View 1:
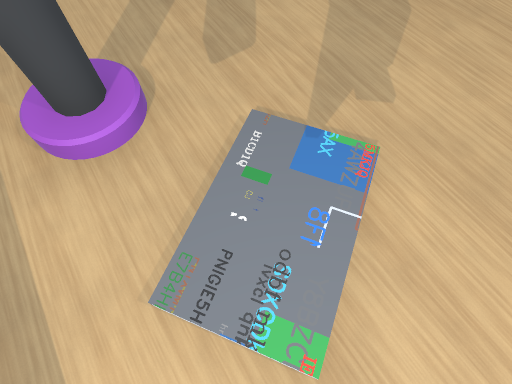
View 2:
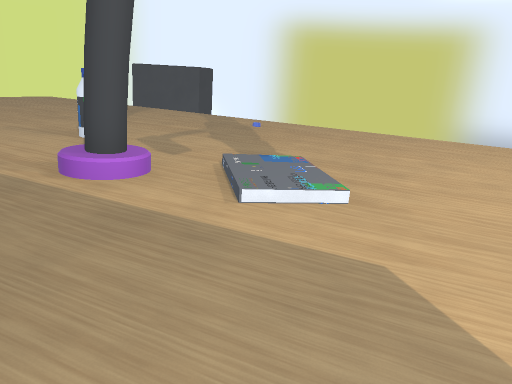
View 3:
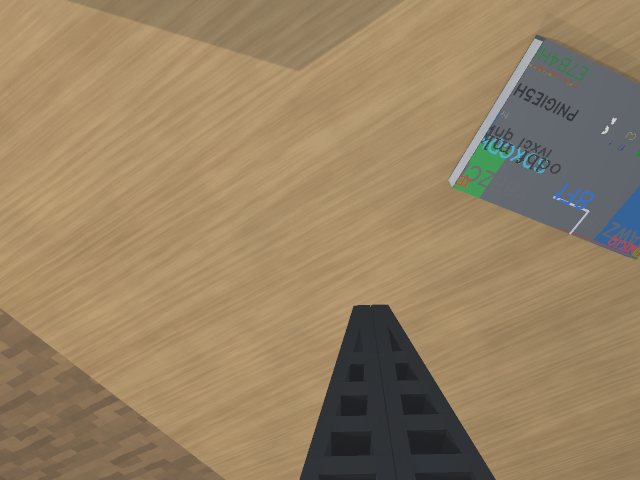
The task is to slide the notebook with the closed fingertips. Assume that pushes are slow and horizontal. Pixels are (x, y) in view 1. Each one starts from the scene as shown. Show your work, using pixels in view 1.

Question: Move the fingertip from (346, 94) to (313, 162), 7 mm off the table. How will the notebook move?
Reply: Center of mass: (277, 219)
Looking along the push, its line passes 4 mm left of the center of mass.
That leaves almost no lever to turn it.
Answer: It slides along with almost no turn.

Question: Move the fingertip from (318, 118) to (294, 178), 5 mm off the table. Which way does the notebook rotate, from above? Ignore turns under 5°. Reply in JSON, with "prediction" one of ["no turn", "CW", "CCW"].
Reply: Center of mass: (277, 219)
The line of the push goes through the center of mass.
That leaves almost no lever to turn it.
Answer: {"prediction": "no turn"}

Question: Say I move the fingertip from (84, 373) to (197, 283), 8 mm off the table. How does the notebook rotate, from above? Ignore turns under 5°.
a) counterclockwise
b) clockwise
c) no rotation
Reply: Center of mass: (277, 219)
Looking along the push, its line passes 1 mm right of the center of mass.
That leaves almost no lever to turn it.
Answer: c
